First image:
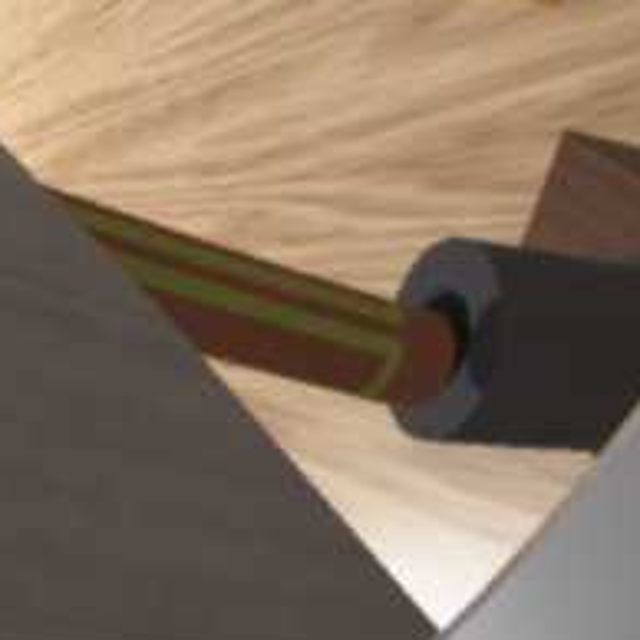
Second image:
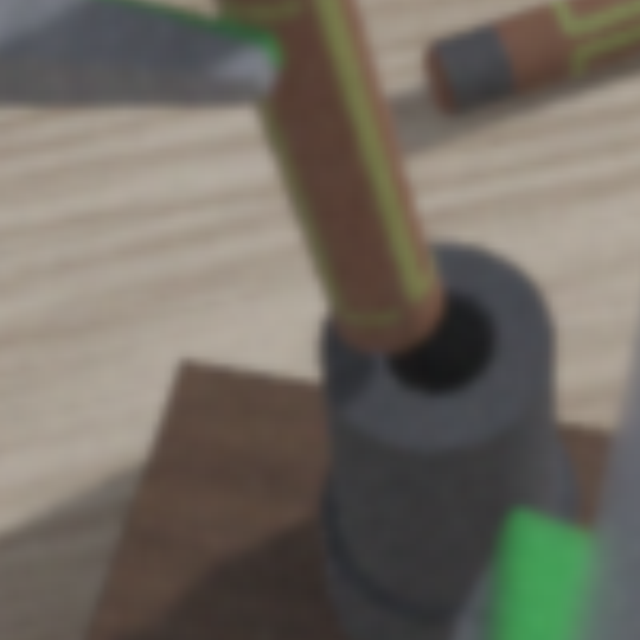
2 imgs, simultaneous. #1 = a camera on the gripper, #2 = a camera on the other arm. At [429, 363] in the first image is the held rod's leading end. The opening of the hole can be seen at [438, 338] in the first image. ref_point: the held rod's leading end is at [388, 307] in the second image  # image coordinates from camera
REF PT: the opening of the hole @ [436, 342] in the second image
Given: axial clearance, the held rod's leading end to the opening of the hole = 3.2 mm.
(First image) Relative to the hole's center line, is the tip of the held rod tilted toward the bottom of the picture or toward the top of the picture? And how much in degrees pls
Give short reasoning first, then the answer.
Tip at [429, 363]
30 mm back along its center line: [187, 293]
If it were straight, that would be at [164, 325]
The difference has a component of 35.4 px toward the top of the picture
At about 10.84 px/mm, that's 35.4 / 10.84 = 3.3 mm
Its tail end leans asin(3.3 / 30) = 6° that way, so its tip points toward the bottom of the picture
Final answer: down, 6°

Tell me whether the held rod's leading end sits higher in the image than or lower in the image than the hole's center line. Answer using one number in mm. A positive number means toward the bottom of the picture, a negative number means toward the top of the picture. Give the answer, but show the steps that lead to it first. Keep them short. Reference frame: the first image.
Tip at [429, 363], hole at [438, 338]
Gap along the axis ≈ 3.2 mm
Pushed straight in, it lands at [454, 366]
Its miss has a component of 26.2 px toward the bottom of the picture
Scale that way ≈ 9.51 px/mm
Offset = 26.2 / 9.51 = 2.8 mm
Final answer: 2.8

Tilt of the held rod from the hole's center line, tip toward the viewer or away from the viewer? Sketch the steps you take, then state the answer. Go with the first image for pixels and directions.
If it were straight, the held rod would be seen about 56° from end-on
It's seen about 50° from end-on
Its tail end leans 56 - 50 = 6° toward the viewer, so its tip points away from the viewer
Final answer: away

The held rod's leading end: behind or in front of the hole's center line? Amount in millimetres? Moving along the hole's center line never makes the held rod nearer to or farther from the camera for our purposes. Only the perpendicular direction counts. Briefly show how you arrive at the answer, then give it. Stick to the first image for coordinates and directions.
The first image: tip at [429, 363], hole at [438, 338]
The second image: tip at [388, 307], hole at [436, 342]
Let g be the gap along the axis, d the offset away from the first image's camera, and s the offset downward in the first image
s ≈ 2.8 mm
In the first image it looks 0.4 mm out along the axis: 0.82 g + 0.57 d - 0.01 s = 0.4
In the second image it looks -4.2 mm across the axis (right is positive): 0.99 d - 0.13 s = -4.2
Solving: g = 3.2 mm, d = -3.9 mm
Final answer: in front, 3.9 mm

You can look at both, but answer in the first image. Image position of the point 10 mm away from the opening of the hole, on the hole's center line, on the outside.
[360, 327]

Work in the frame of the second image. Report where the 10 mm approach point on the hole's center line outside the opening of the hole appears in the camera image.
[432, 283]

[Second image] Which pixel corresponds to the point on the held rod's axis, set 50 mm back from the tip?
[299, 37]

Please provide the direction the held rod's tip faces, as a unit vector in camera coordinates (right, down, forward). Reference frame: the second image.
[0.06, 0.59, 0.81]

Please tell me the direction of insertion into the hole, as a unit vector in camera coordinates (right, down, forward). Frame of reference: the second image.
[-0.01, 0.69, 0.72]

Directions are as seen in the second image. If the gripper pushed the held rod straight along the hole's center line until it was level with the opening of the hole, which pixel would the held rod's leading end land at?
[389, 325]
